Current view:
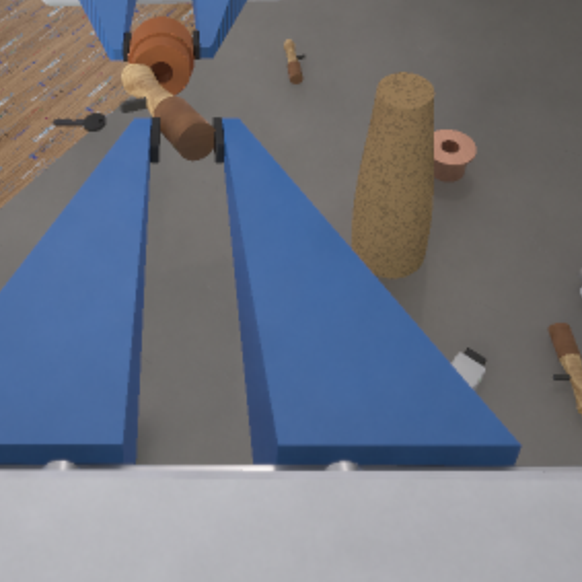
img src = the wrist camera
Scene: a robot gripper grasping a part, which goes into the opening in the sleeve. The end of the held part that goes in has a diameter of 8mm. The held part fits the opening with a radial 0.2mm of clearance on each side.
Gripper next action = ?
Swing the part's back end 22° left and 5° farther from the camera, pivoting on its tip. Shift the part 10.2 mm right. Then push it straight in.
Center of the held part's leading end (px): [131, 72]
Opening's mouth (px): [161, 72]
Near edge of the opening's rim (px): [161, 61]
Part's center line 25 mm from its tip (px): [158, 100]
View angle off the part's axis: 29°
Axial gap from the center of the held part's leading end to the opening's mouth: 1.4 mm
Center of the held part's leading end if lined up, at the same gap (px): [161, 74]
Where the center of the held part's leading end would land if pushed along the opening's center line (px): [131, 71]
